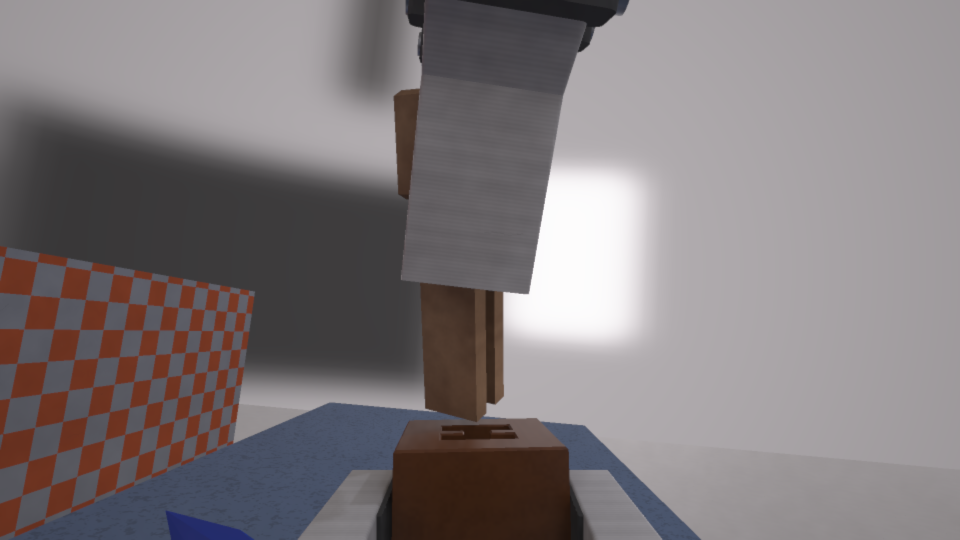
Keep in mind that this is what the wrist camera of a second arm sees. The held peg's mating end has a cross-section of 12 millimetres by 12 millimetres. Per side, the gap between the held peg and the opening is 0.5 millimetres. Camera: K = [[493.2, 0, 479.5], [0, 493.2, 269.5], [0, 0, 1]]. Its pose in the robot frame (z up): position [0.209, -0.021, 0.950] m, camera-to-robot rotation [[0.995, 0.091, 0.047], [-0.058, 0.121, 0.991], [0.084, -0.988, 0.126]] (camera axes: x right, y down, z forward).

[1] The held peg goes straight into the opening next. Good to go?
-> Not yet. Swing the held peg's rear end 19 deg farther from the camera, pivoting on its leading end. Turn it 32 deg counterclockwise, as seen from its rear end. Move the held peg 0.23 cm right and 1.23 cm closer to the camera. Then guide it straight in.
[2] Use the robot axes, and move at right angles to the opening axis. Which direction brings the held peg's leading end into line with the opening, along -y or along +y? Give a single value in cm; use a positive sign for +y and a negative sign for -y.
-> -1.24
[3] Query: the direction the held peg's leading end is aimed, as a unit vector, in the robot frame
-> [0.11, 0.32, -0.94]
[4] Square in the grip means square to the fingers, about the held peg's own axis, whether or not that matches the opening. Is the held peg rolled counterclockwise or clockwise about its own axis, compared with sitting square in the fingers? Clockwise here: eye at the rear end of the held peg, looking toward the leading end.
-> Clockwise
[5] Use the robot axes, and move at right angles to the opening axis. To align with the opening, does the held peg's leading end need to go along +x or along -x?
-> +x
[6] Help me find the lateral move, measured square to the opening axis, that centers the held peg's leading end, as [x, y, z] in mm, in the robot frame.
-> [1.8, -12.4, 0.3]
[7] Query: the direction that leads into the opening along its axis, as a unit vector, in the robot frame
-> [0.09, -0.01, -1.00]
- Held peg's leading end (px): (465, 402)
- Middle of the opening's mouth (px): (477, 431)
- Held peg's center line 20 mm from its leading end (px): (463, 310)
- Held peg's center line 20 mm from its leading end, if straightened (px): (465, 306)
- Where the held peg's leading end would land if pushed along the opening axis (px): (465, 420)
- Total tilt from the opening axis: 19 deg
